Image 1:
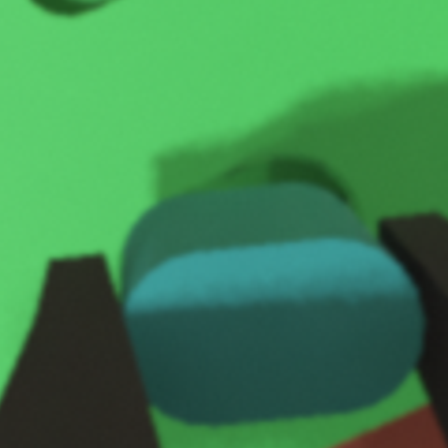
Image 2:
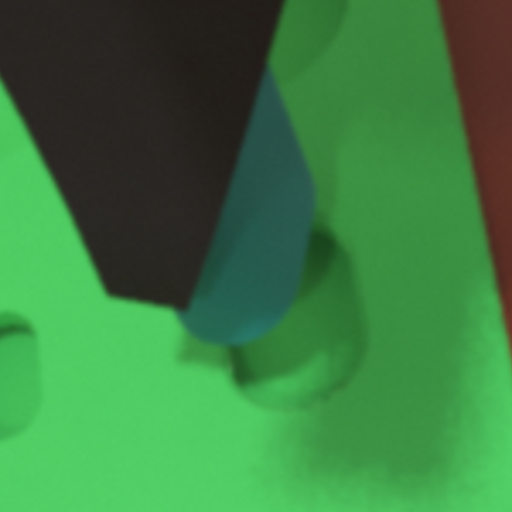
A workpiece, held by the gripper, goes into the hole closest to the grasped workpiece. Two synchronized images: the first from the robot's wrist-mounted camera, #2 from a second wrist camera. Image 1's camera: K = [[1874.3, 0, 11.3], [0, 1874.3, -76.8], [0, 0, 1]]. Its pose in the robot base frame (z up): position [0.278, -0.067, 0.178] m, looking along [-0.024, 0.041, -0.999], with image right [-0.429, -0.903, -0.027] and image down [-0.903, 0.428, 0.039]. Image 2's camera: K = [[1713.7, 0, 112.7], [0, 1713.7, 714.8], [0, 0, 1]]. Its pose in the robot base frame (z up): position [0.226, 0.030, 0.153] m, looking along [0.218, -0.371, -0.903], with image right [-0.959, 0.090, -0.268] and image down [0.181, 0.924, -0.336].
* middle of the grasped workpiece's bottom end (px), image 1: [242, 258]
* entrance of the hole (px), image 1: [241, 253]
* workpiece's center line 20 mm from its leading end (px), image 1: [259, 303]
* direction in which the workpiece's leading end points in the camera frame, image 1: [0.06, 0.02, 1.00]
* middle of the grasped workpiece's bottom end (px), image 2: [244, 246]
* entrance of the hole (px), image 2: [287, 306]
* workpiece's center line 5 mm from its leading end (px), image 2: [229, 215]
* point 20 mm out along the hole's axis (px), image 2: [246, 177]
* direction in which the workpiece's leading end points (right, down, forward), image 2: [0.33, 0.32, 0.89]
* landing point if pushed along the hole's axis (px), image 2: [266, 311]
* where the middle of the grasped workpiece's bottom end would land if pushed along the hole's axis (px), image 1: [231, 232]
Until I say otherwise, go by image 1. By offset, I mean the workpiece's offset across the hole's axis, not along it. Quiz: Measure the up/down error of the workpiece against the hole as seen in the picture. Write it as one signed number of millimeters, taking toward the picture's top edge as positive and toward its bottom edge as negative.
+1.9 mm
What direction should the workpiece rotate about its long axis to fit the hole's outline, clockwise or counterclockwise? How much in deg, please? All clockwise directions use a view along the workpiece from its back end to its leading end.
counterclockwise, 19°
